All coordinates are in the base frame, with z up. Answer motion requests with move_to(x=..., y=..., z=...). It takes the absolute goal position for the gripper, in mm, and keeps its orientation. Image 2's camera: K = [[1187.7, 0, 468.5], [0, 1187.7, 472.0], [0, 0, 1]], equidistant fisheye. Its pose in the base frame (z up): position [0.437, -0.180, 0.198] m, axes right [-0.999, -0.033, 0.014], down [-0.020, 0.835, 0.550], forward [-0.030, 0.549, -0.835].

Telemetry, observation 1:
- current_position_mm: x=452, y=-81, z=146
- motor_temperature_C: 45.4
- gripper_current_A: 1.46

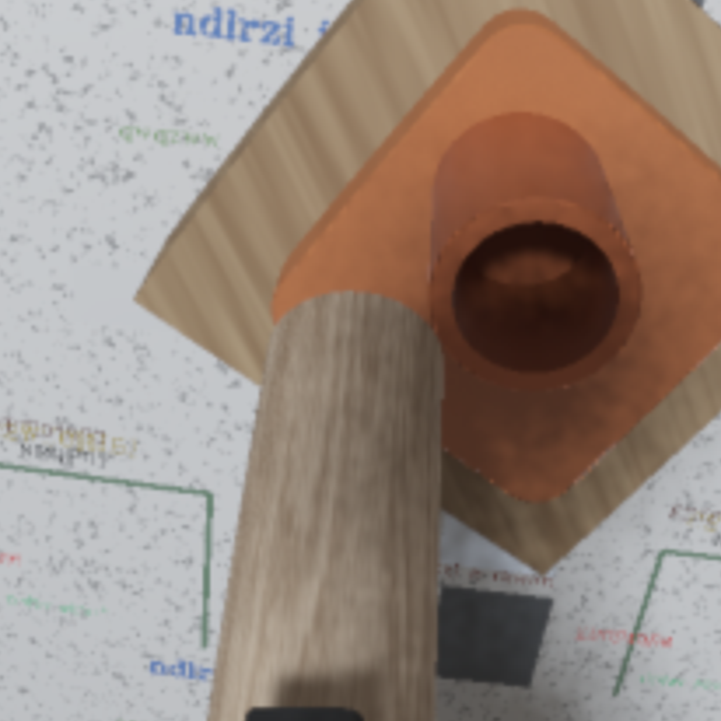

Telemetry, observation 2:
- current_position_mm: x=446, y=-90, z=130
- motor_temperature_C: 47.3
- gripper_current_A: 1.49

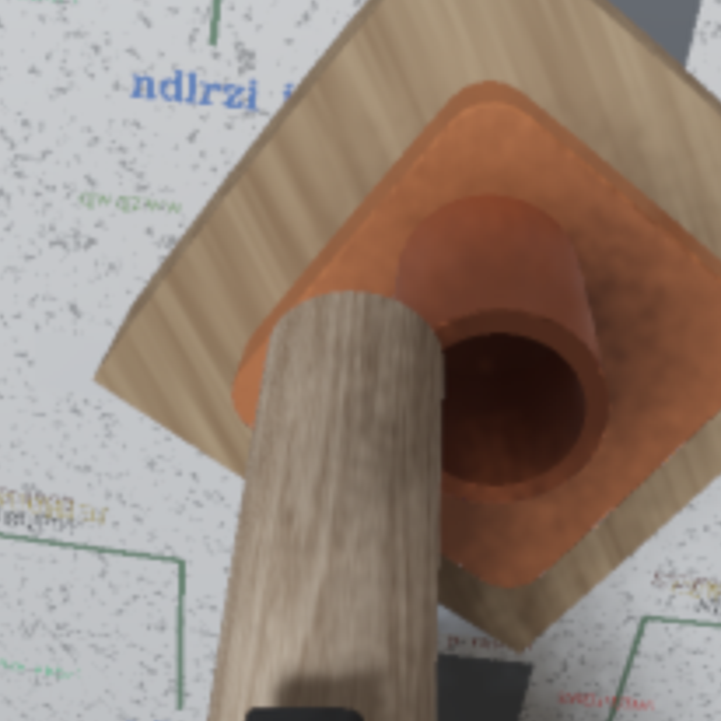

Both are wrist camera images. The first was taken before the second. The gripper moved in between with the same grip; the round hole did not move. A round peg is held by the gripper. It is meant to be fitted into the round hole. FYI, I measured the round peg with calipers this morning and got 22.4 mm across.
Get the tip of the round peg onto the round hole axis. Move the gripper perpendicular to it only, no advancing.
move_to(x=427, y=-81, z=130)
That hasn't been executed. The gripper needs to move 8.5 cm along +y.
move_to(x=446, y=-5, z=130)
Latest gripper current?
1.49 A
